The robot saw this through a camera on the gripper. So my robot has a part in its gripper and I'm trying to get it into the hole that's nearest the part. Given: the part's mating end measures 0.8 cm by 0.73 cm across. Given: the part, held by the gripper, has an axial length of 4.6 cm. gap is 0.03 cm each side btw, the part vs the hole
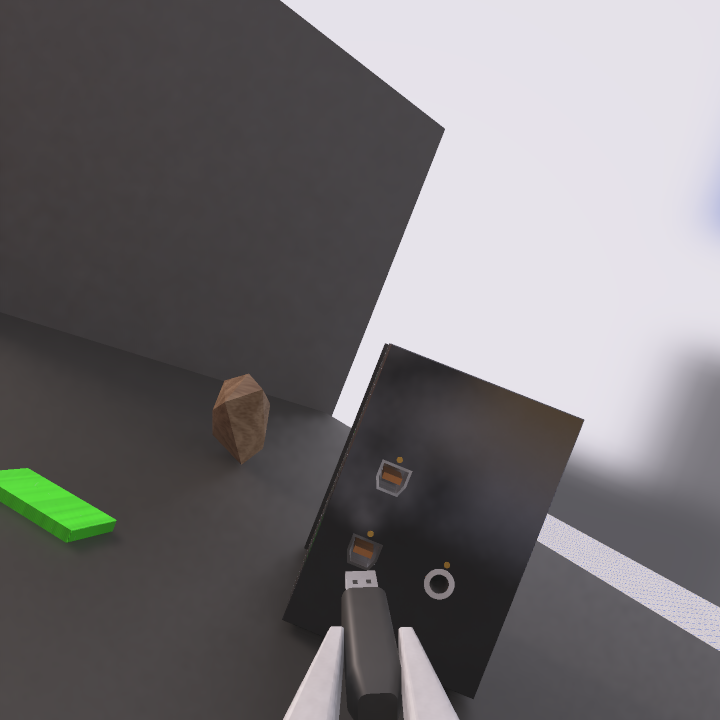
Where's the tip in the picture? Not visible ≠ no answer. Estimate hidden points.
[360, 583]

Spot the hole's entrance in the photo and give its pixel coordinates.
[362, 552]

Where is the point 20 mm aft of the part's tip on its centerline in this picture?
[366, 628]

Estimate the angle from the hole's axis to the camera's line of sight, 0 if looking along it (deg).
18

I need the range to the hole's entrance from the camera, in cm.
19.7 cm

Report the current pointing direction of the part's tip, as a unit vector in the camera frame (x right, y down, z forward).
[-0.07, -0.15, 0.99]

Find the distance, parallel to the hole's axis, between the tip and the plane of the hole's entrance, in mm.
31.8 mm

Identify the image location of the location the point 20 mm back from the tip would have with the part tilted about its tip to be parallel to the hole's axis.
[357, 615]

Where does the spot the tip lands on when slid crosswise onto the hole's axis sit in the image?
[359, 591]

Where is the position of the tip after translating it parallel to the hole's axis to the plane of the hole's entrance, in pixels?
[363, 545]

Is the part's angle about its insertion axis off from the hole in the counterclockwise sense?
Yes.

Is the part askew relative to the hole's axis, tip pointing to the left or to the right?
Left

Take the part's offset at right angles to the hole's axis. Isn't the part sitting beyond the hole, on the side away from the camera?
No

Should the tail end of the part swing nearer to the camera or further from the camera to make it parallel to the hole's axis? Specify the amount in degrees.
9° nearer

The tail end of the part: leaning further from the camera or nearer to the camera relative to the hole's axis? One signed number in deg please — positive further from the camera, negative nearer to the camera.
+9
